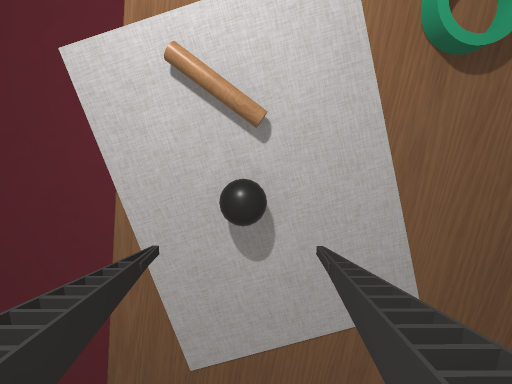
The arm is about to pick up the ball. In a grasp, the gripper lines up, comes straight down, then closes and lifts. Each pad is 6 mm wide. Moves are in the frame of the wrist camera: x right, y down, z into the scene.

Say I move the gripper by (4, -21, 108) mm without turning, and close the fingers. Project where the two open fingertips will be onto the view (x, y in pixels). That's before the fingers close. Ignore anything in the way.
(202, 207) and (294, 208)

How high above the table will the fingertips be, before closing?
34 mm

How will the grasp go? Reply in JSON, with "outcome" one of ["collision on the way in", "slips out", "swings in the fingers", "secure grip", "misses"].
{"outcome": "secure grip"}

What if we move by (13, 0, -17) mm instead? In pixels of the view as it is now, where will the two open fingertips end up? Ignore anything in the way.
(169, 257) and (345, 257)

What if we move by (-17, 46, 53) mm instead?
(165, 286) and (282, 286)

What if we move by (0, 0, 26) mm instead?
(173, 241) and (308, 241)

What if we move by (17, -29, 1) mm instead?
(184, 206) and (340, 206)

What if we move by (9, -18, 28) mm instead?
(185, 218) and (318, 219)

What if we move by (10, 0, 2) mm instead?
(174, 249) and (329, 249)

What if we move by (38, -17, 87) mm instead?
(229, 212) and (330, 212)

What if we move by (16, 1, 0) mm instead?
(182, 251) and (339, 251)
